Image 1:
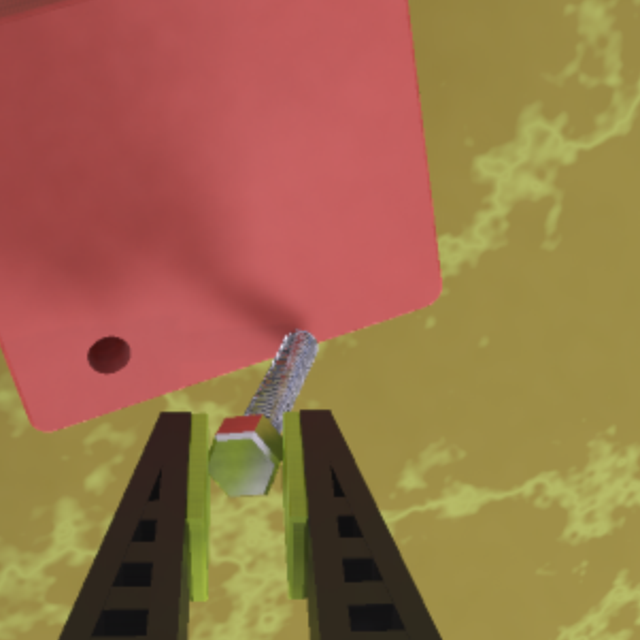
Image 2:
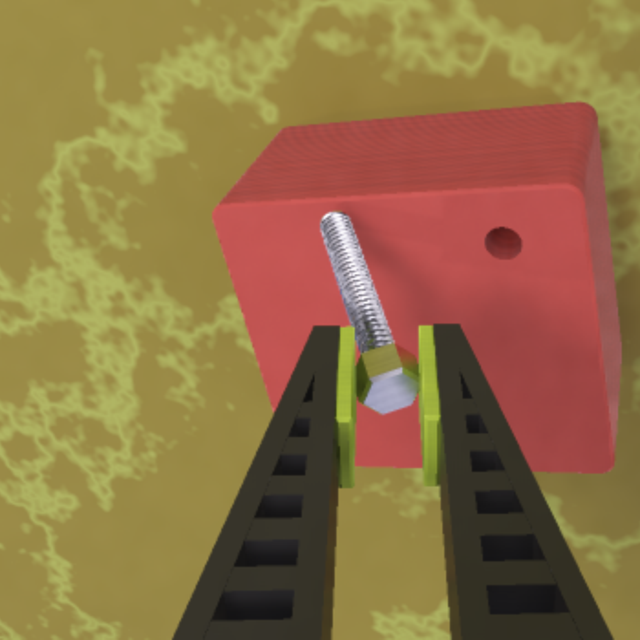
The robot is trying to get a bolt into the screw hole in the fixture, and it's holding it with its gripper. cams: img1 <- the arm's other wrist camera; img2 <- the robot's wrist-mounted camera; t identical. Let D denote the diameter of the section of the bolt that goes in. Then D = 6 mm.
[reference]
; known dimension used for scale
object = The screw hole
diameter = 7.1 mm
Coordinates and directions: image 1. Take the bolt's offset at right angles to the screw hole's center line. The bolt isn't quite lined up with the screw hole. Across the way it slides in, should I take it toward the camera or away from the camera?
toward
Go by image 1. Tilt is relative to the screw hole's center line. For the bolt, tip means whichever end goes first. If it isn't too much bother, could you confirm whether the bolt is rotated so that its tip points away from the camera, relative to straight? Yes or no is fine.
Yes
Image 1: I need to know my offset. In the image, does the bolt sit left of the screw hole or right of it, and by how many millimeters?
Right of it, 29.3 mm
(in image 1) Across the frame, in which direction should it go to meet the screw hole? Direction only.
left
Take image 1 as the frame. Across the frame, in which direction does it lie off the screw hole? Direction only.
right
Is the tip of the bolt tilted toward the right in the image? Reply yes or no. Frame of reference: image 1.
yes
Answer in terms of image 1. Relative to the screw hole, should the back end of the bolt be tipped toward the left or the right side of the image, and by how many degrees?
Toward the right side, 24 degrees
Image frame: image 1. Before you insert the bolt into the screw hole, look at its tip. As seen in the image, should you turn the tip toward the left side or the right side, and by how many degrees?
The left side, 24 degrees
